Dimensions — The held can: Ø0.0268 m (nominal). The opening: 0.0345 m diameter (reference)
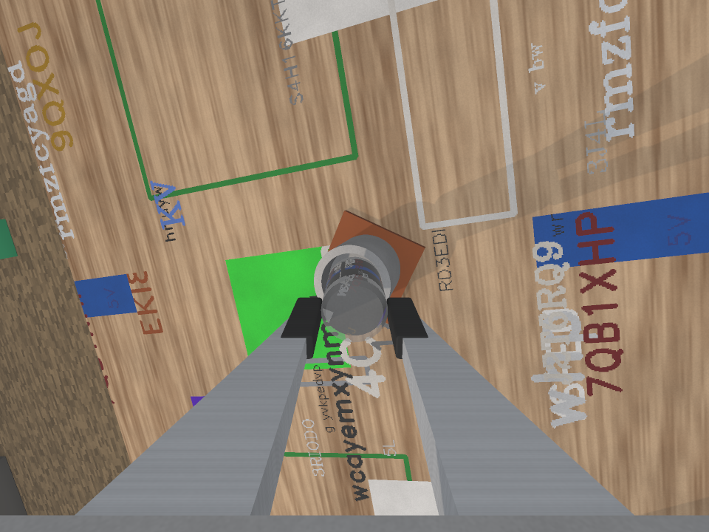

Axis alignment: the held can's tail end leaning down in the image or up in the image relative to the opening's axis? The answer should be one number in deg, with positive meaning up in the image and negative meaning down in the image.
-1
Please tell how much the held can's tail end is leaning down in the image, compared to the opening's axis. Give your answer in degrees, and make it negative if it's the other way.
1
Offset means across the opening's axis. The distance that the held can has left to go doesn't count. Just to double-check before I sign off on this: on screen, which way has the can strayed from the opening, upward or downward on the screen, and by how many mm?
Upward, 5 mm
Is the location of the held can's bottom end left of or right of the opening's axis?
Right
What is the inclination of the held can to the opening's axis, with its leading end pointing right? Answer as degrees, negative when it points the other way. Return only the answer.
-14
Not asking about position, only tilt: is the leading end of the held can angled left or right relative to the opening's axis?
Left
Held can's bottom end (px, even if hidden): [354, 281]
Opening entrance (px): [351, 284]
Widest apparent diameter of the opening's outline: 63 px
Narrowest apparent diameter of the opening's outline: 58 px
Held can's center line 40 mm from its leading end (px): [354, 309]
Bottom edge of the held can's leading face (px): [354, 303]
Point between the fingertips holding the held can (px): [354, 306]
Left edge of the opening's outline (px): [321, 282]
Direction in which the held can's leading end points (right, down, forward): [0.00, -0.24, 0.97]
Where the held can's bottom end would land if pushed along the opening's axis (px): [360, 275]
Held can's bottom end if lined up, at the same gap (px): [344, 291]
